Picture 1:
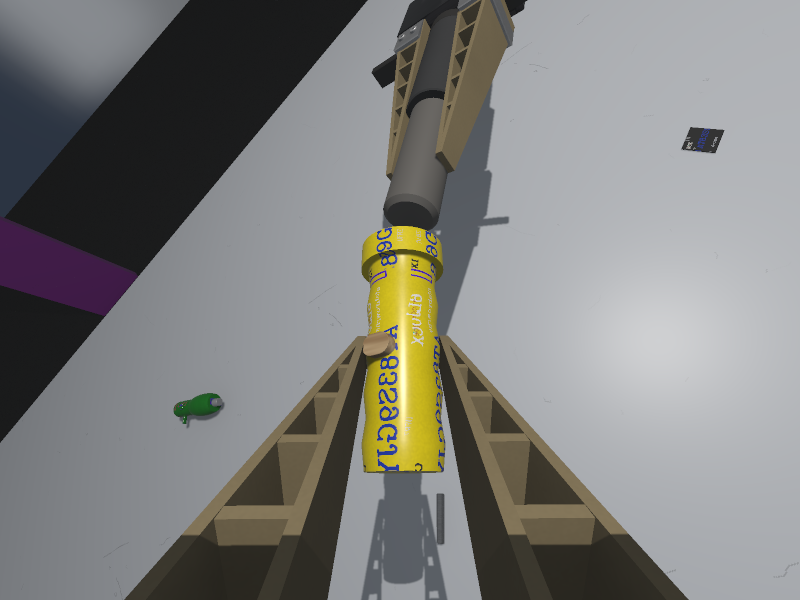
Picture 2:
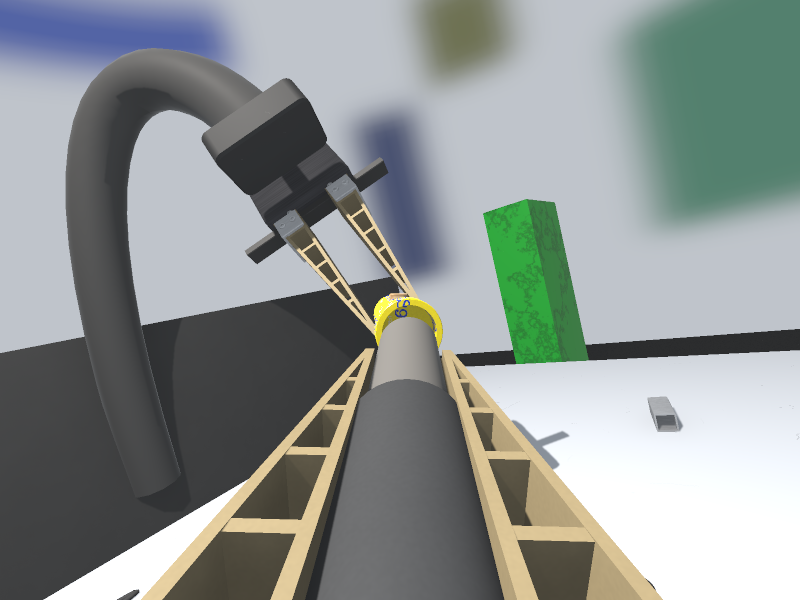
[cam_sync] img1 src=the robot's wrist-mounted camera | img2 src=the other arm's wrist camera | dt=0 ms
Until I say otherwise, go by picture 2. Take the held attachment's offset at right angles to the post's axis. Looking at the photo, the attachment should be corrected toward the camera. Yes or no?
Yes
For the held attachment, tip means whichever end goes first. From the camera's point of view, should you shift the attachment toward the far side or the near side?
The near side
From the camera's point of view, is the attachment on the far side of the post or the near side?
The far side
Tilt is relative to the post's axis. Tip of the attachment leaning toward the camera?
Yes
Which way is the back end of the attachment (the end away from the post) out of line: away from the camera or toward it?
Away from the camera
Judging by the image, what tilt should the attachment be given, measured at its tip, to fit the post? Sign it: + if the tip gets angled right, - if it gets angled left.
-8.1°
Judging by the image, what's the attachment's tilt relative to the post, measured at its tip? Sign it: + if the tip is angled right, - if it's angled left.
8.1°
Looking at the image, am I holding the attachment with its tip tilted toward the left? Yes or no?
No
